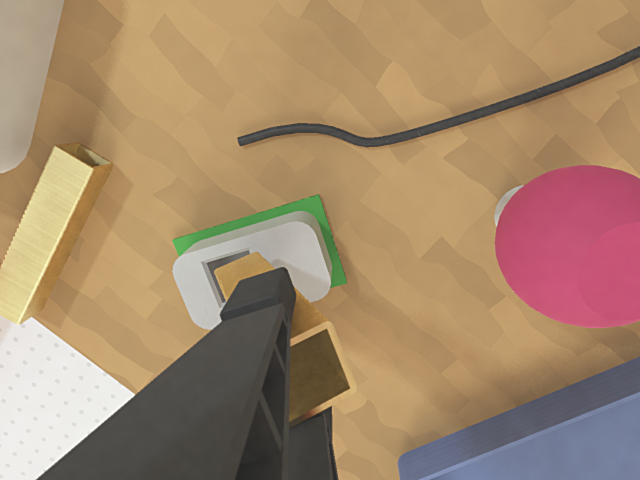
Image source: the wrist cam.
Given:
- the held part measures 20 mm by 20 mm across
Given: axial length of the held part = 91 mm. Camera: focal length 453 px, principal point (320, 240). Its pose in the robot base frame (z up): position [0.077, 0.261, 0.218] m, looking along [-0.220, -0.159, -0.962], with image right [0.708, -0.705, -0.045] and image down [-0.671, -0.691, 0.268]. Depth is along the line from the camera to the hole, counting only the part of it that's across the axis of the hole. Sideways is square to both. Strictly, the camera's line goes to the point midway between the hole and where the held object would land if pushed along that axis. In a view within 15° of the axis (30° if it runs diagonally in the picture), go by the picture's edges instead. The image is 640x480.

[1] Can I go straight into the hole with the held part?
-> No. Tilt the held part's back end 14° left and 17° away from the camera, pivoting on its leading end. Twist it 2° clockwise, as seen from its back end. Shift the held part 5 mm left and 8 mm away from the camera. Then push it straight in.
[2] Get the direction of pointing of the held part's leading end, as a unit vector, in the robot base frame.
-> [-0.33, 0.17, -0.93]
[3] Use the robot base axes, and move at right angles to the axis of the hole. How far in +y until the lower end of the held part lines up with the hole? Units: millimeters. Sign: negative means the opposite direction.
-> 3
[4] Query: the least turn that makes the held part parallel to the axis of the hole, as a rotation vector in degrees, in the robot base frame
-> [-10, -19, 0]
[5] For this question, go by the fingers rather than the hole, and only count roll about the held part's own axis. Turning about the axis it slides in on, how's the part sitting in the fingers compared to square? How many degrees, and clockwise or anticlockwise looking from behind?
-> 2 degrees anticlockwise
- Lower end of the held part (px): (245, 281)
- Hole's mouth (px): (234, 278)
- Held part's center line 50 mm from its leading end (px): (269, 319)
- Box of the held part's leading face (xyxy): [213, 250, 275, 312]
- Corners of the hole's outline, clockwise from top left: (205, 263), (248, 251), (263, 292), (221, 304)
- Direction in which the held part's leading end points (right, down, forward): [-0.31, -0.15, 0.94]
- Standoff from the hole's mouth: 16 mm
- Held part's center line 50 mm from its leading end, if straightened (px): (212, 338)
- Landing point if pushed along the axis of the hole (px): (252, 269)
